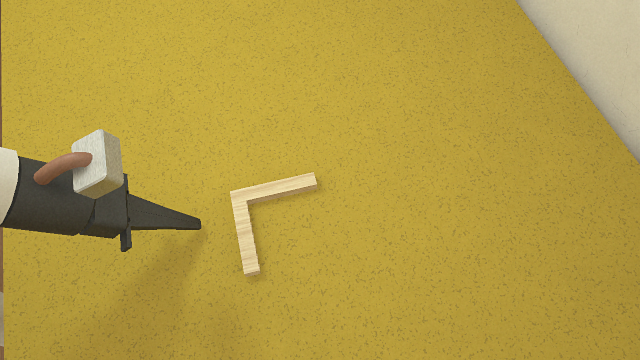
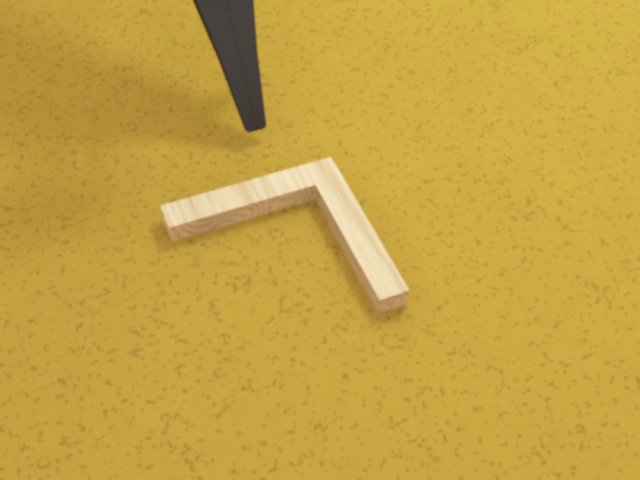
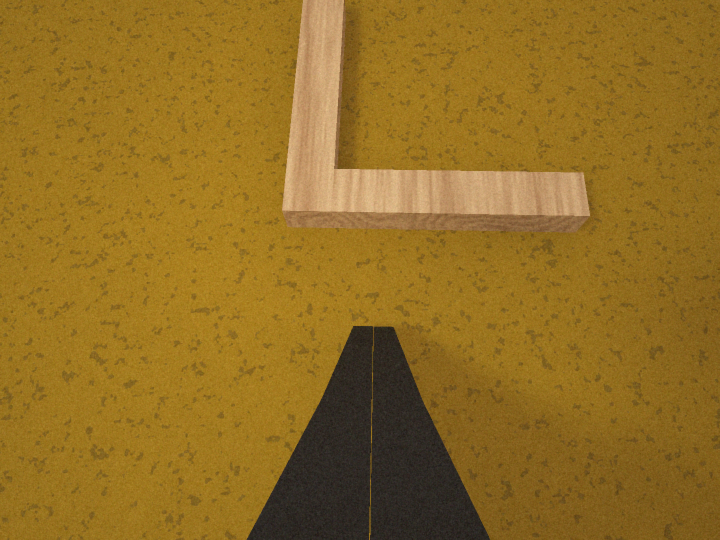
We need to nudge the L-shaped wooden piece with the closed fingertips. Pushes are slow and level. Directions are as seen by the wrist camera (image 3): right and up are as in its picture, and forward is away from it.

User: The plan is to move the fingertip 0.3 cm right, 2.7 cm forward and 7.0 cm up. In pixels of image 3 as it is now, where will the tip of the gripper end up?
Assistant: (378, 150)

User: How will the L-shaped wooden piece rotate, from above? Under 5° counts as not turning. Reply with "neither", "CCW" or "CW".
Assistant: neither
